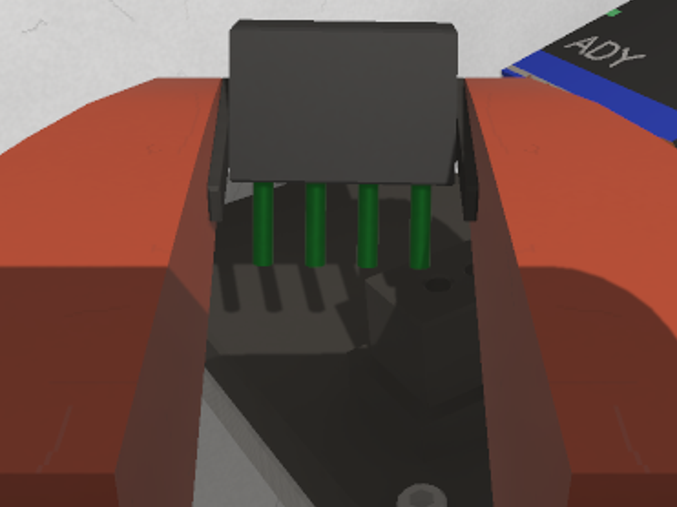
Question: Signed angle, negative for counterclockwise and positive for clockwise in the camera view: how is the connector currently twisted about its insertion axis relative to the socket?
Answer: 30°
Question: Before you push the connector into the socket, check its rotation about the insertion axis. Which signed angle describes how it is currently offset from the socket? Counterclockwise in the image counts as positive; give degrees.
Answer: -30°
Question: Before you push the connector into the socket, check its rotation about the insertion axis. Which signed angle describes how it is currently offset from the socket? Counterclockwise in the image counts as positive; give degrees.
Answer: -30°
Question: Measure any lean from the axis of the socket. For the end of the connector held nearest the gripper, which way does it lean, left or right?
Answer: right
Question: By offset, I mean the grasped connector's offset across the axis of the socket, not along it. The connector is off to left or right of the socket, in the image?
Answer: Left
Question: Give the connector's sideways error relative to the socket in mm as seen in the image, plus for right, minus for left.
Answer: -15.9 mm
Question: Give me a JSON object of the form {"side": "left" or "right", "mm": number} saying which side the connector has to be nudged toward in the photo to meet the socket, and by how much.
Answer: {"side": "right", "mm": 15.9}
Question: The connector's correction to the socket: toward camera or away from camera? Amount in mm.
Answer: Away from camera, 12.9 mm.
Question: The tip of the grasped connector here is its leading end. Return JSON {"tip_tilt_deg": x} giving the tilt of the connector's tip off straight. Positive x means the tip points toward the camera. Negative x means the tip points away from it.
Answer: {"tip_tilt_deg": 13}
